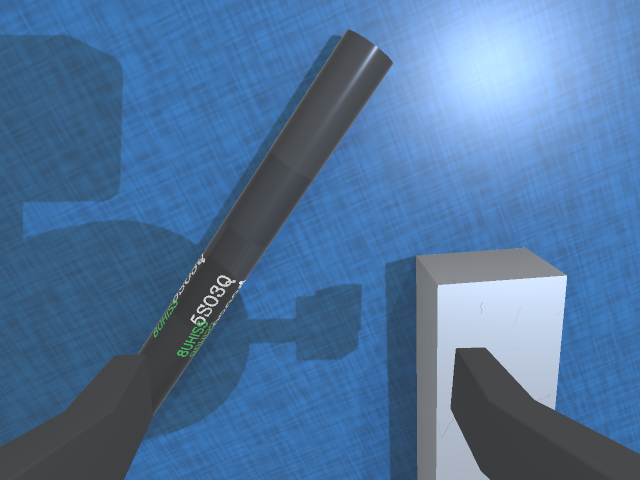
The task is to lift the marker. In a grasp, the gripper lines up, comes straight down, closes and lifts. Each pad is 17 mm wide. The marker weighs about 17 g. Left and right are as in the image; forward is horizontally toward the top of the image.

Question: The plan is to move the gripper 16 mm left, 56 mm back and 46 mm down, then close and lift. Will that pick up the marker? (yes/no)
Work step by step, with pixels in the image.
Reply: Open fingertips: (159, 449) and (357, 443)
Their height above the table: 9 mm
Way in: clear.
Between the pads: nothing. They close 7 mm to the side of it.
Answer: no

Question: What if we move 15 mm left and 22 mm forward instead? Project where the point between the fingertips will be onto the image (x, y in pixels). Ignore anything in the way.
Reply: (233, 298)

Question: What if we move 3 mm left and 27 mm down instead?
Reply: (292, 330)
